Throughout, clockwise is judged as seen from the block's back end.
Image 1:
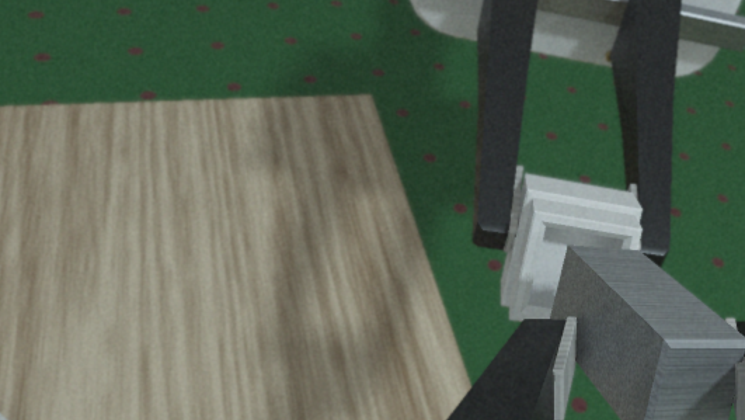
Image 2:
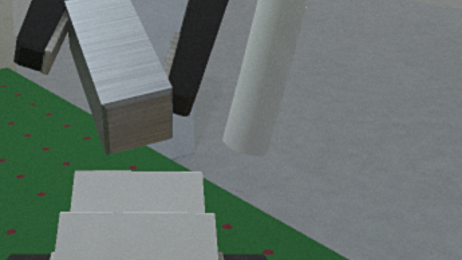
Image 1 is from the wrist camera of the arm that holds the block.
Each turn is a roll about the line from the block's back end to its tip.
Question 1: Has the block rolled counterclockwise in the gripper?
no
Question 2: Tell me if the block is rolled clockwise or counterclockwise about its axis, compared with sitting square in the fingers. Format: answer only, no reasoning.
clockwise
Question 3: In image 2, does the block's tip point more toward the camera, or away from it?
toward
